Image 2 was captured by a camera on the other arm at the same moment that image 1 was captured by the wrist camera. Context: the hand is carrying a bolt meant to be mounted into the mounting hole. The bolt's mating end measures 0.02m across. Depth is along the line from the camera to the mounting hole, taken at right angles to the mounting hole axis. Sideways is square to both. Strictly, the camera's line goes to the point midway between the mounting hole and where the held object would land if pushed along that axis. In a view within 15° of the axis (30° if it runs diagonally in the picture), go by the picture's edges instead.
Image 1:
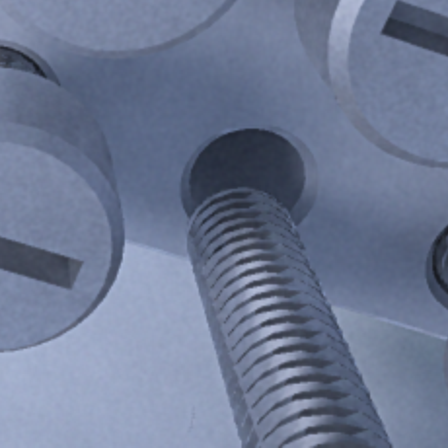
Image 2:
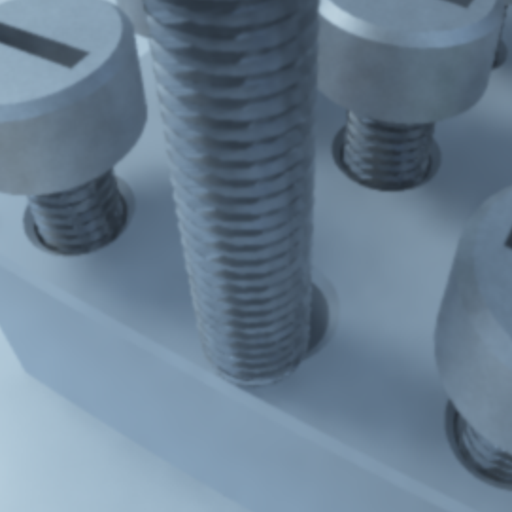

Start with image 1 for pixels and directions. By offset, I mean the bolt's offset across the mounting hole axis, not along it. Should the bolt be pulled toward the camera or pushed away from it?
pulled
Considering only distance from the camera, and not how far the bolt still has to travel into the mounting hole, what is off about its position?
It is too far from the camera
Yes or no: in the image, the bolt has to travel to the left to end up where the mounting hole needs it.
No
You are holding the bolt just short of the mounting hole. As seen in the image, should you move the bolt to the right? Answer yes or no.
Yes
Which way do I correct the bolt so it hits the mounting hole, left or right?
right
